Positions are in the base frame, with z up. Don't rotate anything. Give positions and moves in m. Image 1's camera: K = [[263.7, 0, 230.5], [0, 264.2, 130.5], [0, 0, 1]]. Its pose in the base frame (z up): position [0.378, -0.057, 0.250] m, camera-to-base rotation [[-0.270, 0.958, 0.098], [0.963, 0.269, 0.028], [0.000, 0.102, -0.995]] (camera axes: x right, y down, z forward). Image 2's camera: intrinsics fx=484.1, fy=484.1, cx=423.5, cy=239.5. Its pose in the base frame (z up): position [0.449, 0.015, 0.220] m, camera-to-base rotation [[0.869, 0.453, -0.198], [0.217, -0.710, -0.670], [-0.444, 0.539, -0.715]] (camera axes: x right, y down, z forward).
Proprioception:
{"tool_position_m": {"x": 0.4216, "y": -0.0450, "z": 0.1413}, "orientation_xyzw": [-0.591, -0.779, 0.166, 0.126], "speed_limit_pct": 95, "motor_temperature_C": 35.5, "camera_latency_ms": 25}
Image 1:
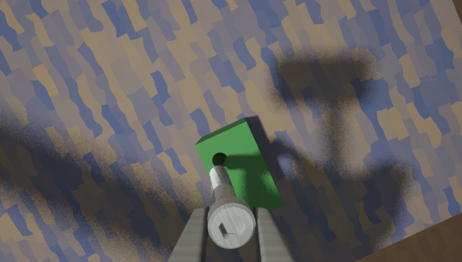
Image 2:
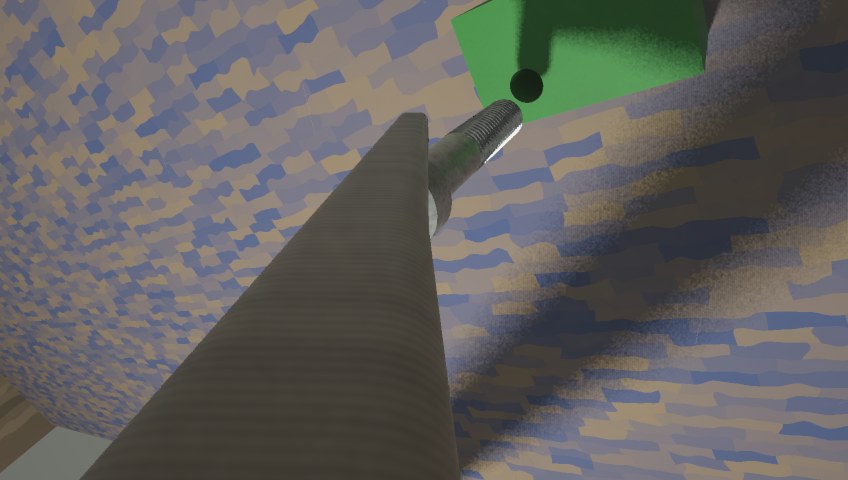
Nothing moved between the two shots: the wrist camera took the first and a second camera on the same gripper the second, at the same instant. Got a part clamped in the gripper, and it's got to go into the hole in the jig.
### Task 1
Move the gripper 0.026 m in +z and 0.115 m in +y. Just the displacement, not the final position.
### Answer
{"x": 0.0000, "y": 0.1150, "z": 0.0260}
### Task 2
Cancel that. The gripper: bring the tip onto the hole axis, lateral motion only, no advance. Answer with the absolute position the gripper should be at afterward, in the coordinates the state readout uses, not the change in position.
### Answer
{"x": 0.4193, "y": -0.0457, "z": 0.1413}
